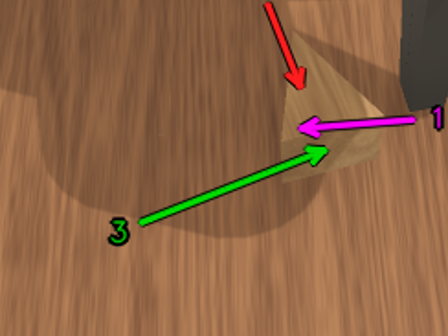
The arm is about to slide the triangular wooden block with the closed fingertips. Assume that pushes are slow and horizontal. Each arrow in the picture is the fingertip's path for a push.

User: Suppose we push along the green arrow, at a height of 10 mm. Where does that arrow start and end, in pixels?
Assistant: From (141, 222) to (323, 150)

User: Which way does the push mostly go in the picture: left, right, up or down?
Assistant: right

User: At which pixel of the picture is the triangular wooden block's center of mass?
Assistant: (318, 116)

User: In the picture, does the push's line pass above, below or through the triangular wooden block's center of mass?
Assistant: Below it

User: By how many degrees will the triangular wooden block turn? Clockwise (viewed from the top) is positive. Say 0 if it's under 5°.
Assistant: -39
